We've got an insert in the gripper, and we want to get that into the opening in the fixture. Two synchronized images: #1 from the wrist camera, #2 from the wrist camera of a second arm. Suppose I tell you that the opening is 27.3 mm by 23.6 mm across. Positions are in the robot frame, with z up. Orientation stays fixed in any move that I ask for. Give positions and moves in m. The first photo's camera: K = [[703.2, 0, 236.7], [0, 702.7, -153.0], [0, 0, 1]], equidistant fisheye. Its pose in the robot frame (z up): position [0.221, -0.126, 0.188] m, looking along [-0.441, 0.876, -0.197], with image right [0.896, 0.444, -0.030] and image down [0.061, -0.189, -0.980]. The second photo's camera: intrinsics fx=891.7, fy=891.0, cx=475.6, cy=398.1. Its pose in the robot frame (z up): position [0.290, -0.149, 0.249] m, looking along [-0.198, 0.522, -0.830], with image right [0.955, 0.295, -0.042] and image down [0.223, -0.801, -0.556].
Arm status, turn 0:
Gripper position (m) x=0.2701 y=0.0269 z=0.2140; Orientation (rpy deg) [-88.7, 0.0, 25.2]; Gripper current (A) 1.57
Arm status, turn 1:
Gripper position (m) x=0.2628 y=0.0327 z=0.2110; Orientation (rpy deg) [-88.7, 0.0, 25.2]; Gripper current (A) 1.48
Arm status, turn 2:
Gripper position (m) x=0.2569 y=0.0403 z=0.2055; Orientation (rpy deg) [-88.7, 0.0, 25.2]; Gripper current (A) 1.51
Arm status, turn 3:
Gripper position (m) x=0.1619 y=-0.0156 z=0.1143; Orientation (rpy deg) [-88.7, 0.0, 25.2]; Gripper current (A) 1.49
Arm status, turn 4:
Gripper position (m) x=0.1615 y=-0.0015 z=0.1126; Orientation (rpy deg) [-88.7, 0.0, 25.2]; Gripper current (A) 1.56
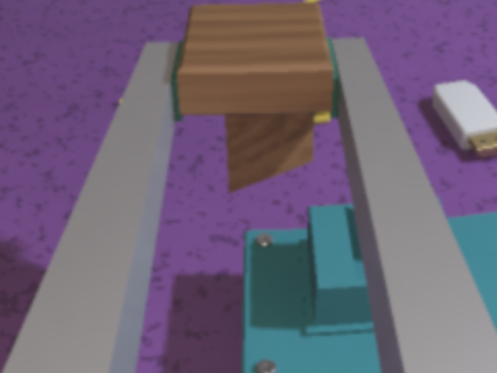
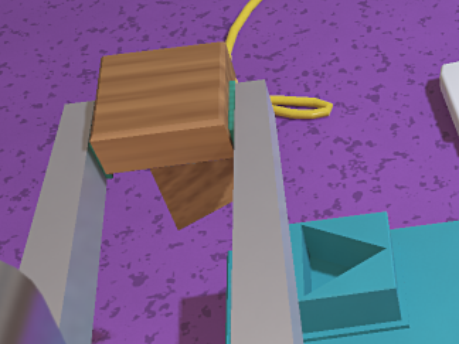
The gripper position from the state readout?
x=0.1615 y=-0.0015 z=0.1126
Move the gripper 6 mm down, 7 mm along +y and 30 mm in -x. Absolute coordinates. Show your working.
Now at x=0.1615 y=-0.0015 z=0.1126
Move by x=-0.0300 y=0.0070 z=-0.0060
x: 0.1615 - 0.0300 = 0.1315
y: -0.0015 + 0.0070 = 0.0055
z: 0.1126 - 0.0060 = 0.1066
Final answer: x=0.1315 y=0.0055 z=0.1066
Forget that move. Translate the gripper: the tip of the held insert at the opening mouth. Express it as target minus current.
x=0.0299 y=0.0059 z=-0.0191
